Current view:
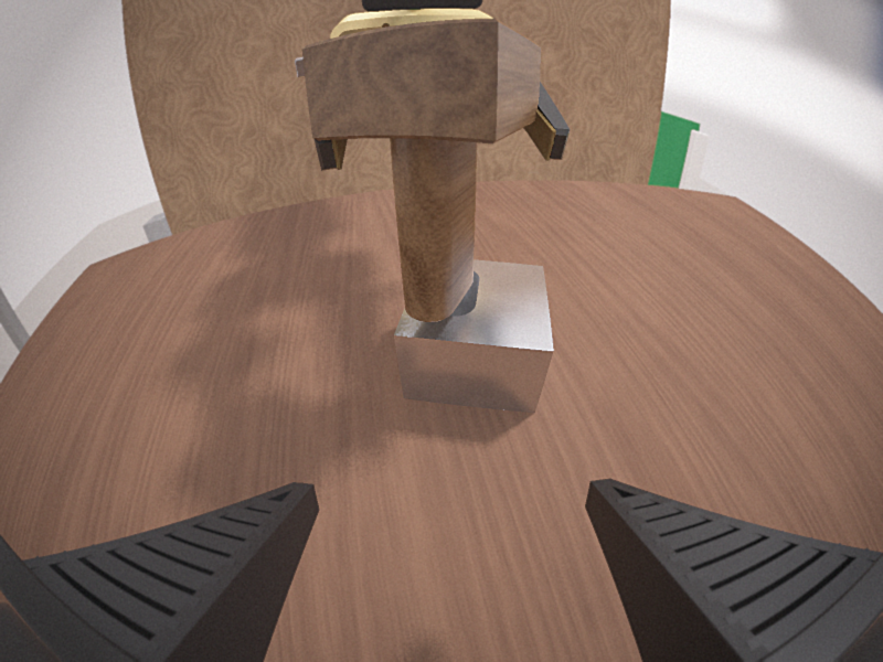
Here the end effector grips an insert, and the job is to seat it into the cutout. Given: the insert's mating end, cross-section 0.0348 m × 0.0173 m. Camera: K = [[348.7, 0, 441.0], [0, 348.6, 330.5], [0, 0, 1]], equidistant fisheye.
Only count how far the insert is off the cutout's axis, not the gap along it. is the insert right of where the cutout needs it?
no
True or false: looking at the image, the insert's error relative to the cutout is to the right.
False
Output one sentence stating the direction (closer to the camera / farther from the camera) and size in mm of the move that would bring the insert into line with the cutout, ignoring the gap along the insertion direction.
Move it 14.2 mm farther from the camera.
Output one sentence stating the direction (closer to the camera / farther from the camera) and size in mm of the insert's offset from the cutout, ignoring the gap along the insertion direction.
The insert is 14.2 mm closer to the camera.
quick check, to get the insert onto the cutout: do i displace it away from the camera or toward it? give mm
away from the camera, 14.2 mm
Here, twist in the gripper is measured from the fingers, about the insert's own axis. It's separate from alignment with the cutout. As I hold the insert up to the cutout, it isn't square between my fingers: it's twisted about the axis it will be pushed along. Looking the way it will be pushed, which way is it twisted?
Clockwise
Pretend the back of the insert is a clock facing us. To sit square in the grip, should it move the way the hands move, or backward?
It should move backward, 31°.
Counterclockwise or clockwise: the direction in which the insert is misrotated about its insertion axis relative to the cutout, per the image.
clockwise
